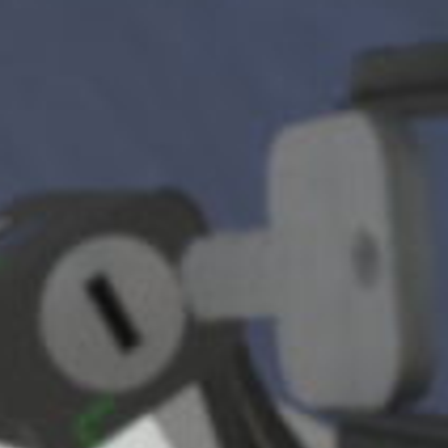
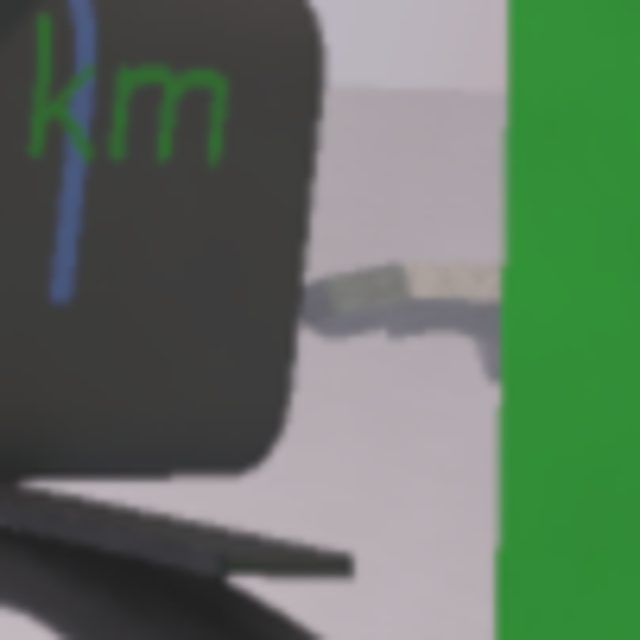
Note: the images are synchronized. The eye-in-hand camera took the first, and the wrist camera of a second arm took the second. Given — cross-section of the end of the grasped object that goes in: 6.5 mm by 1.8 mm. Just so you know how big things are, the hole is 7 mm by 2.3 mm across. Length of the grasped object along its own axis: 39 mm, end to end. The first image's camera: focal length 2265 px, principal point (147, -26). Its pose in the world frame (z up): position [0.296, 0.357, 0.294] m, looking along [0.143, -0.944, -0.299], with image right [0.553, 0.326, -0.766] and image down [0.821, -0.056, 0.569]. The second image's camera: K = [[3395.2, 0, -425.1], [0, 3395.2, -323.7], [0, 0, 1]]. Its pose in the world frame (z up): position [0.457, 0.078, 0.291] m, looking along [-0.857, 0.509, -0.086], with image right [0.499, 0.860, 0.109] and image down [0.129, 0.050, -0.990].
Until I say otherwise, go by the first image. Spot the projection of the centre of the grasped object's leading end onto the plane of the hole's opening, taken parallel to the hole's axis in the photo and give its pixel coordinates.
(141, 272)
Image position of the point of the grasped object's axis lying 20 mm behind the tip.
(293, 266)
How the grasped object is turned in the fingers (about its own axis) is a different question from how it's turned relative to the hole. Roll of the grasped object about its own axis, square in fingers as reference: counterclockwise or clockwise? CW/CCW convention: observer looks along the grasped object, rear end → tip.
Counterclockwise
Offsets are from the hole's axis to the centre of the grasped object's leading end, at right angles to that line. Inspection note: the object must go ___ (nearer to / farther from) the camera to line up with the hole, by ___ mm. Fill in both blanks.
Nearer to, 2 mm
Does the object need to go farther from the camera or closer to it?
Closer to the camera, by 2 mm.
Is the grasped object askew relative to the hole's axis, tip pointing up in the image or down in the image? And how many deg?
Down, 4°
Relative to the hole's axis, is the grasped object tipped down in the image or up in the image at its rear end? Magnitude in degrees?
Up, 4°
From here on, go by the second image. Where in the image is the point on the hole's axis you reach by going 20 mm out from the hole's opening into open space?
(490, 230)
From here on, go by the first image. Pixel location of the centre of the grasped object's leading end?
(191, 276)
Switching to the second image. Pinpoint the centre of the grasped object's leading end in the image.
(314, 301)
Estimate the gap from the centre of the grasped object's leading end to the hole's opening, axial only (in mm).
11 mm
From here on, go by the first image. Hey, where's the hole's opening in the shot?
(113, 313)
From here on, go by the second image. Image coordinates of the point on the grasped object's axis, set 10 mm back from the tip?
(455, 302)
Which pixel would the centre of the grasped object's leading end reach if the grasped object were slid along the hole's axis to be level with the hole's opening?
(140, 298)
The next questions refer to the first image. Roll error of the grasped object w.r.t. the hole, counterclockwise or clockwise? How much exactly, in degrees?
Clockwise, 29°
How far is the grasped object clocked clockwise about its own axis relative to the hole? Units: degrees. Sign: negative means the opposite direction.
29
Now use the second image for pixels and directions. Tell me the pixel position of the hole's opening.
(171, 219)
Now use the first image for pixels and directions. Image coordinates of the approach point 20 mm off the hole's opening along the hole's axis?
(210, 326)
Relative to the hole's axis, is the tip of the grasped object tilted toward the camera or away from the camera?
Away
